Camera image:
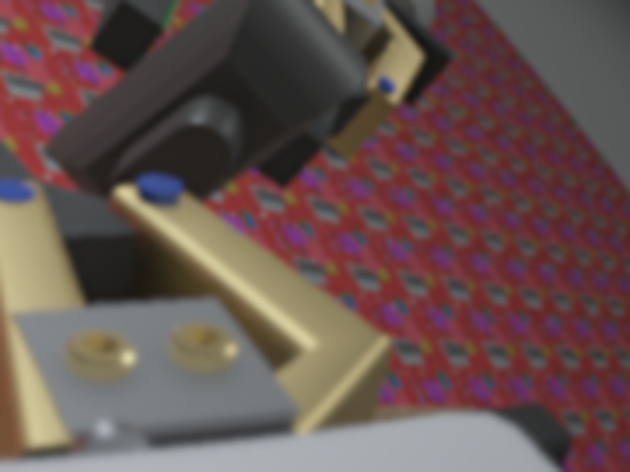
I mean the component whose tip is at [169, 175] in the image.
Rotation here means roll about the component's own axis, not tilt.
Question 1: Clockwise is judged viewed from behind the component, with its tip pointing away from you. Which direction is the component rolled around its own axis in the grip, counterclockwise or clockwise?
counterclockwise
